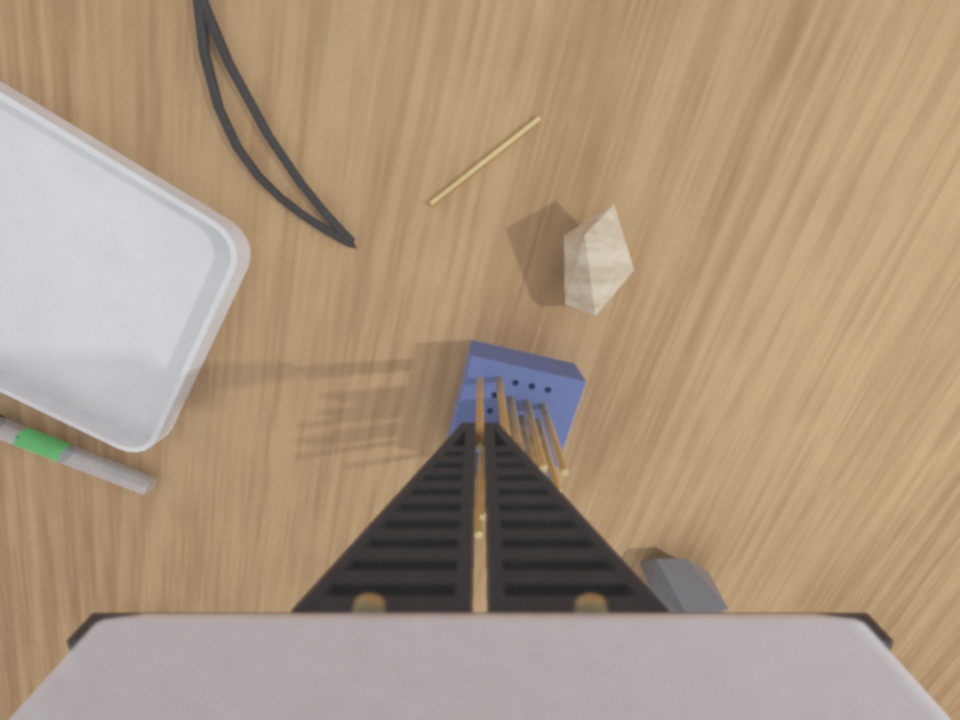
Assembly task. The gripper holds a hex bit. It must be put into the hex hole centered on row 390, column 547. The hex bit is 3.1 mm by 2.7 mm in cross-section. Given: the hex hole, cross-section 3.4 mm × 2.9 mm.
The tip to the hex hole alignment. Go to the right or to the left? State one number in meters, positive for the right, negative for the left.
0.0278

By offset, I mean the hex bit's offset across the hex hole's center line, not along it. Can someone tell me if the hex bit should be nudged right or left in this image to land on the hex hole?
It should be nudged right.

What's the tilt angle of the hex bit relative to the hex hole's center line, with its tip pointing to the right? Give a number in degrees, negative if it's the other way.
0

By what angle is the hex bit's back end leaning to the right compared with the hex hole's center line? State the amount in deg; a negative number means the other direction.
0

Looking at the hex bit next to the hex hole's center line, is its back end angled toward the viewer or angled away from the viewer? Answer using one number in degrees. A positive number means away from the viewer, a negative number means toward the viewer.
0

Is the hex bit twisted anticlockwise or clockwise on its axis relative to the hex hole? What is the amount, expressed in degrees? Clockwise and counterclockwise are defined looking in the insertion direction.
Unclear from this view: probably between 2° anticlockwise and 38° anticlockwise. I'd look again from closer, or from another side.

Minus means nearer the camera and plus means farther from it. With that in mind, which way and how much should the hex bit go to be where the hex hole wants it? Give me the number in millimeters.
+13.8 mm

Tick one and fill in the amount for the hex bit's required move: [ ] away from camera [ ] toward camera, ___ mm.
Away from camera, 13.8 mm

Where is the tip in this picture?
(480, 379)

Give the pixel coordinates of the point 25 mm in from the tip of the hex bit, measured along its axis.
(480, 403)

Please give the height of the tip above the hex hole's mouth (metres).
0.0056

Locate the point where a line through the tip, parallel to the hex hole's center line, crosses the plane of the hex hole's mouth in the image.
(480, 374)

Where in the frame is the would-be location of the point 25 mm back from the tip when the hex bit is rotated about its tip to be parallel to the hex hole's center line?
(480, 404)
